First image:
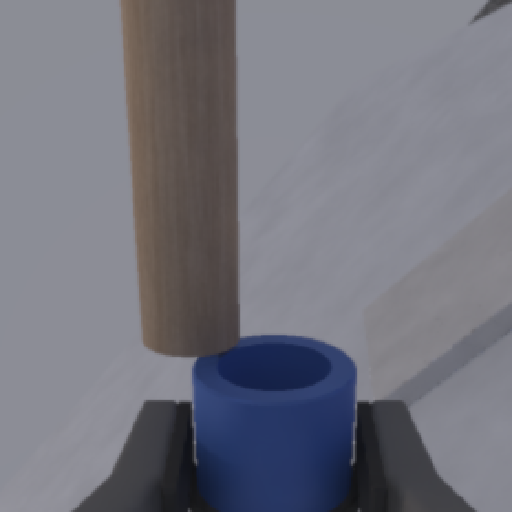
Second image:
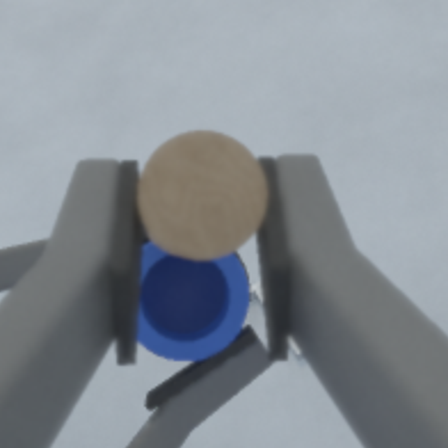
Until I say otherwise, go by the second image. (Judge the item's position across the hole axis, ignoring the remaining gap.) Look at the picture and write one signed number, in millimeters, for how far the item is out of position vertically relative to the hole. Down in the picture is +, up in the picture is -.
-15.4 mm
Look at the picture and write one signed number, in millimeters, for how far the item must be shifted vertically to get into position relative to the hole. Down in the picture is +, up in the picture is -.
+15.4 mm
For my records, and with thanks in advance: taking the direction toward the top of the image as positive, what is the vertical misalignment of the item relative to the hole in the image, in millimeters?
+15.4 mm
